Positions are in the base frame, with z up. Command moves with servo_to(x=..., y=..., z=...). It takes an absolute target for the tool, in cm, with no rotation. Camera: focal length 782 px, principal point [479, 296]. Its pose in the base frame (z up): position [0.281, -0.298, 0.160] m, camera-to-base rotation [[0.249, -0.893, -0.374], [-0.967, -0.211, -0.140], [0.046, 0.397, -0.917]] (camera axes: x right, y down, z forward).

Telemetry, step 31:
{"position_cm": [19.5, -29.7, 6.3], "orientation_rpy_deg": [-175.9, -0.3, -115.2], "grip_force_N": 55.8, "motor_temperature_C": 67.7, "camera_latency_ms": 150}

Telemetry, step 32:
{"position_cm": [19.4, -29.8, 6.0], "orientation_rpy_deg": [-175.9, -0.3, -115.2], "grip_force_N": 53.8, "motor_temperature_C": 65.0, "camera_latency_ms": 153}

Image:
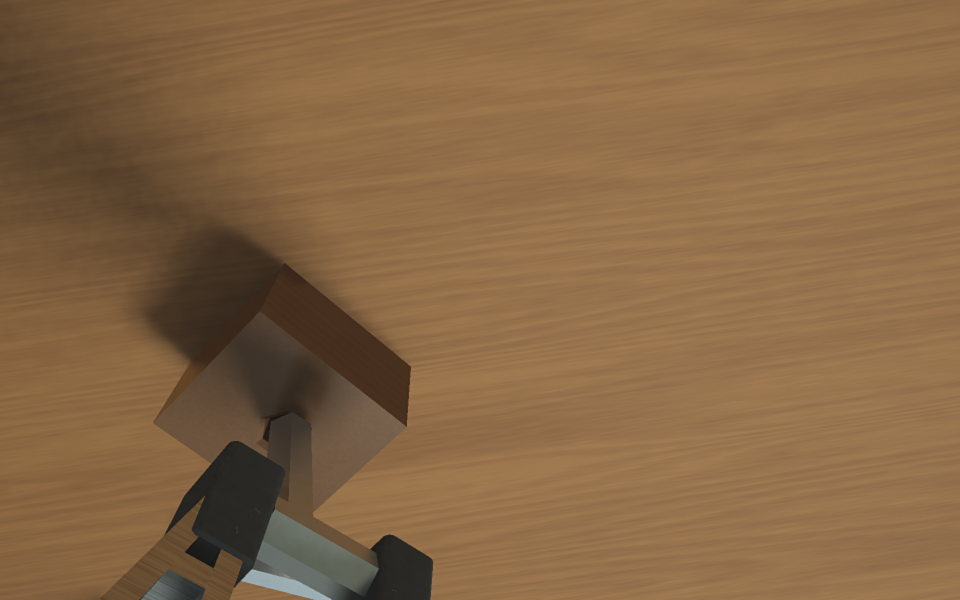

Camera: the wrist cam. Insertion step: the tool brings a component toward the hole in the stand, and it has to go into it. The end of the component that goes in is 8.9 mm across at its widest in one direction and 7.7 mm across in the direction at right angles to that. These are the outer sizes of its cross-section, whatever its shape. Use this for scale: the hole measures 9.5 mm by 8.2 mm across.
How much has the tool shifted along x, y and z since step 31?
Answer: [-0.1, -0.1, -0.3]
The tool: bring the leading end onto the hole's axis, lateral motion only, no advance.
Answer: servo_to(x=19.1, y=-29.7, z=6.0)
